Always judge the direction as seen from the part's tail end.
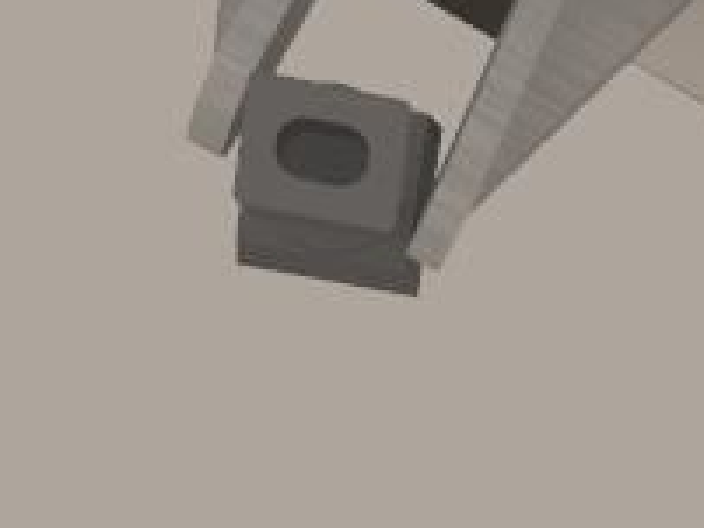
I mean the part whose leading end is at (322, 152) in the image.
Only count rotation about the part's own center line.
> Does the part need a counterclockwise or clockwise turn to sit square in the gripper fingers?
counterclockwise
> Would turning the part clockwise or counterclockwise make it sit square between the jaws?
counterclockwise
